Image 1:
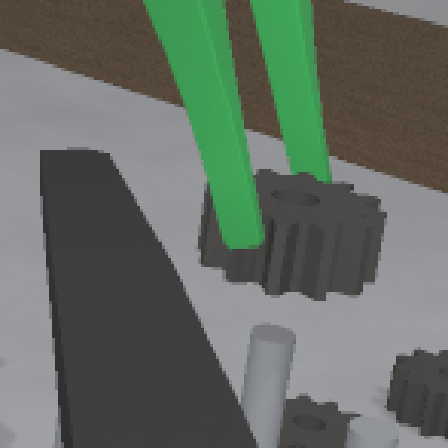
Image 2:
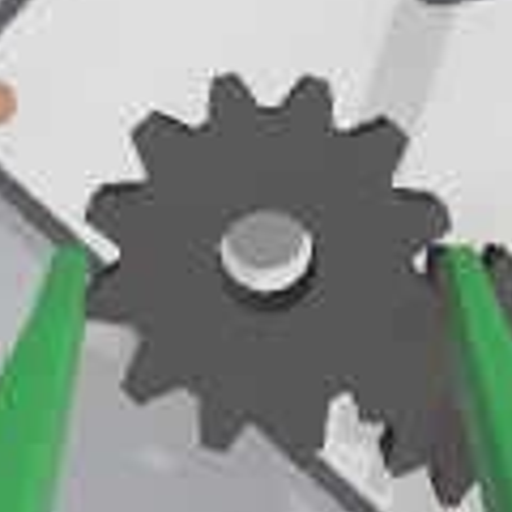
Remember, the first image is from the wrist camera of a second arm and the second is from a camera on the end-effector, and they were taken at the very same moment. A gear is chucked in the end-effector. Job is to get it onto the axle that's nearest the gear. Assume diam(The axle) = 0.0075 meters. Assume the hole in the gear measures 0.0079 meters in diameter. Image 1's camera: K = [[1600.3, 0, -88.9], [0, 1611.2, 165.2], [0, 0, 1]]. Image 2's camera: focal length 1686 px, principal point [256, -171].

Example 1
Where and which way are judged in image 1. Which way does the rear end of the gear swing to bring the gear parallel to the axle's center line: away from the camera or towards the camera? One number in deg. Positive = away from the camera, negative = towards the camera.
0.0
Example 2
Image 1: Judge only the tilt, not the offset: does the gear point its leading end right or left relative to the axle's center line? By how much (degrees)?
0.0 degrees
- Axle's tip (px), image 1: [273, 333]
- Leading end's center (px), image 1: [284, 264]
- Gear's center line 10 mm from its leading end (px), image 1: [293, 208]
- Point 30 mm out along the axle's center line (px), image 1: [299, 167]
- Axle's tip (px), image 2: [265, 228]
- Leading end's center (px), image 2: [265, 244]
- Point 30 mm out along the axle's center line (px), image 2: [267, 272]
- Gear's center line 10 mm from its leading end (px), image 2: [266, 259]
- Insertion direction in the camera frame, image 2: [0.00, 0.12, 0.99]
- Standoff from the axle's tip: 12.7 mm
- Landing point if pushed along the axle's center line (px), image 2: [265, 227]
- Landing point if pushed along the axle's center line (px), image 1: [273, 333]
